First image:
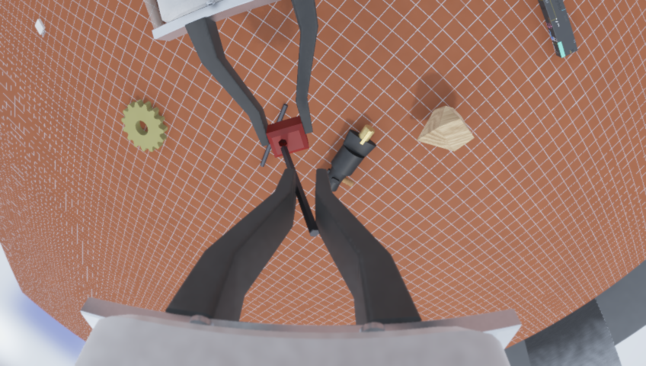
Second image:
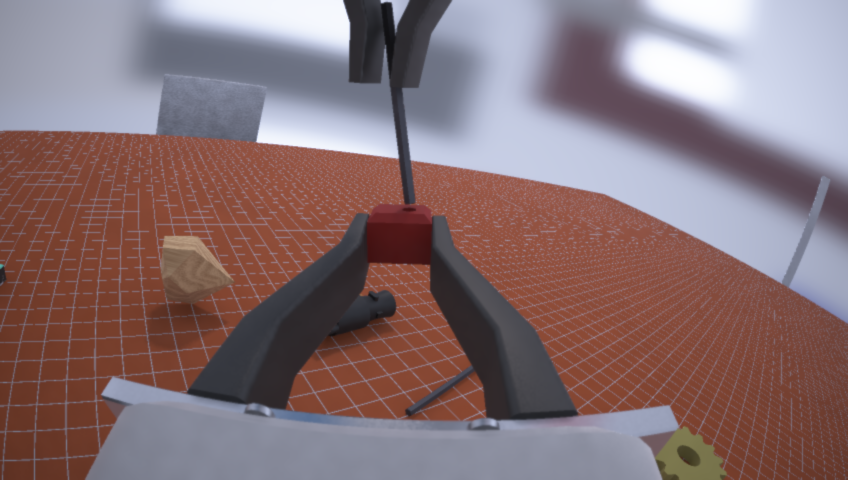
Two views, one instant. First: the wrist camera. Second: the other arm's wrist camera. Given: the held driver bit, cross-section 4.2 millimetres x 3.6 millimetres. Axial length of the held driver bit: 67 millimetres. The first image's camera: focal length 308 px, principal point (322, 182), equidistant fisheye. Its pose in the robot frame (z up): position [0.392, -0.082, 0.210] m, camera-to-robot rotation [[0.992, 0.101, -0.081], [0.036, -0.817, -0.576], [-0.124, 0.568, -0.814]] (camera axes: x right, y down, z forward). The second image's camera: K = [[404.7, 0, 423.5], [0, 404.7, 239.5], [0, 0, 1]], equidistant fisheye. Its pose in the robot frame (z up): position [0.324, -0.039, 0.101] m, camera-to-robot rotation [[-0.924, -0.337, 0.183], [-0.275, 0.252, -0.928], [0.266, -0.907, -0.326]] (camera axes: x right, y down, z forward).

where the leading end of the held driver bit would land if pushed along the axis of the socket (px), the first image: (284, 147)
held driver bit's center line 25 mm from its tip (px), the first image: (292, 173)
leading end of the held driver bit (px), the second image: (410, 203)
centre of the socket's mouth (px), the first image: (282, 142)

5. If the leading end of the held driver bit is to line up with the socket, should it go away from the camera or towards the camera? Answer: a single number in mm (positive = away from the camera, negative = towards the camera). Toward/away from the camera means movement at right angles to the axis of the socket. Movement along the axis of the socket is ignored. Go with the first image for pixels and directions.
-2.8

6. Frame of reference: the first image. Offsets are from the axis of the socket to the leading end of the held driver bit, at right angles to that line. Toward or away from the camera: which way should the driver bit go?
Toward the camera
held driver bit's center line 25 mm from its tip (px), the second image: (400, 127)
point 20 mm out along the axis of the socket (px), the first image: (282, 159)

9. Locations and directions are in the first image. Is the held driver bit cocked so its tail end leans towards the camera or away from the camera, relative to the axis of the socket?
away

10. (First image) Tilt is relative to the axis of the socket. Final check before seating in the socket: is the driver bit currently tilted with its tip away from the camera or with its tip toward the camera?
It is tilted with its tip 3° toward the camera.

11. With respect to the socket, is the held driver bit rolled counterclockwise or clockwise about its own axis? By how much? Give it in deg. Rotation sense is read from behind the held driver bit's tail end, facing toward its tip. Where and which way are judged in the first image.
Unclear from this view: probably between 23° clockwise and 11° counterclockwise. A closer look or another angle would help.
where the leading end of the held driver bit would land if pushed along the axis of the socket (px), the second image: (410, 207)
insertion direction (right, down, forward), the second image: [-0.03, 0.94, 0.34]
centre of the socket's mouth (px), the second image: (409, 209)
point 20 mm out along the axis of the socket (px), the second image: (410, 147)

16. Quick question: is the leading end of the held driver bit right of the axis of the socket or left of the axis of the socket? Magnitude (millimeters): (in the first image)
0.8 mm right

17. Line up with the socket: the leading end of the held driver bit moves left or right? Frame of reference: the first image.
left
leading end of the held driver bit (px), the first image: (284, 148)

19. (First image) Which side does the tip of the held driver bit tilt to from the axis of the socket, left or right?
left

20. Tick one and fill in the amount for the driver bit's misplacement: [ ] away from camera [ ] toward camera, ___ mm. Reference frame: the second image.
Away from camera, 2.9 mm

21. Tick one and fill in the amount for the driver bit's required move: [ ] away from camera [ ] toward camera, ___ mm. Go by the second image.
Toward camera, 2.9 mm
